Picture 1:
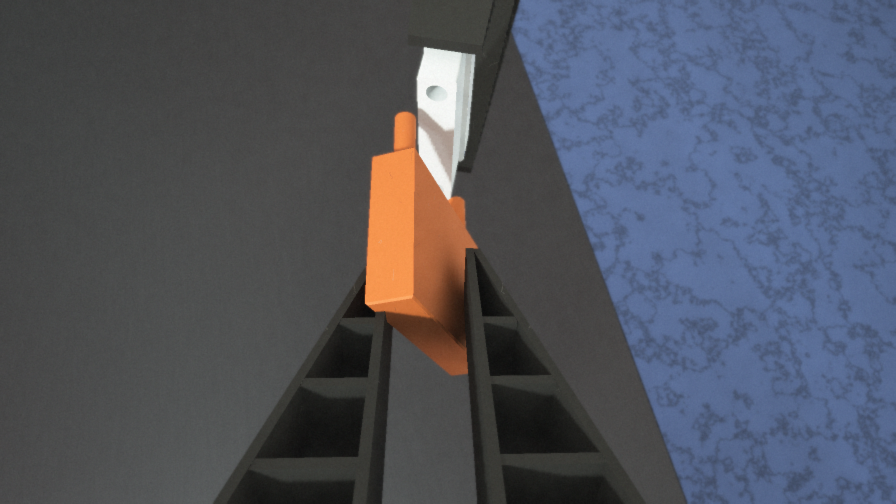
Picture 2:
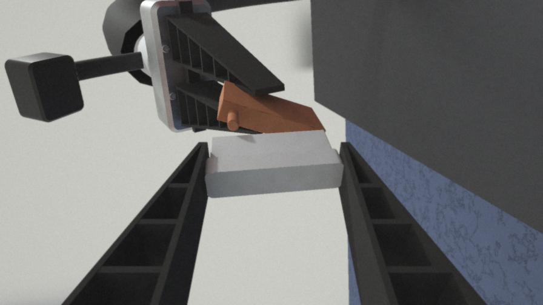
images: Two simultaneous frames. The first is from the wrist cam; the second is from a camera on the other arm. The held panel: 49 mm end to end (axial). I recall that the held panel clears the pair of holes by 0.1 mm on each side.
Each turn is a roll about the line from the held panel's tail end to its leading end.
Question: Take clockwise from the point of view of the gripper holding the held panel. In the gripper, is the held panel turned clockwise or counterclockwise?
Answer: counterclockwise
